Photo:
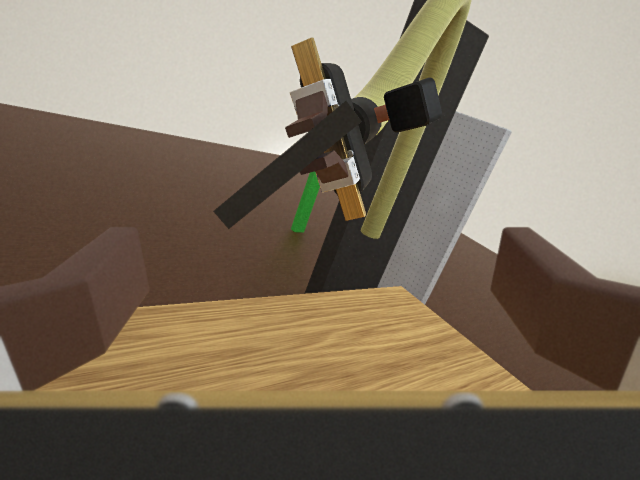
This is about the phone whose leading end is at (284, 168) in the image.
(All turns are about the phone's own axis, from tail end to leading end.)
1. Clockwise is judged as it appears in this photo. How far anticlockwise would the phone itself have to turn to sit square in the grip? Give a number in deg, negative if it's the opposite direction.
-21
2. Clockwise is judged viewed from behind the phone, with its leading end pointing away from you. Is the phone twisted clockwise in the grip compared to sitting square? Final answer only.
Yes
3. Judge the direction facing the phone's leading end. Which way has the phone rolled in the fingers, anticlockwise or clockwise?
Anticlockwise
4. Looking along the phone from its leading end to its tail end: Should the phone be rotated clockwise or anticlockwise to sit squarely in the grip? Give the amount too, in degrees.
Clockwise, 21°
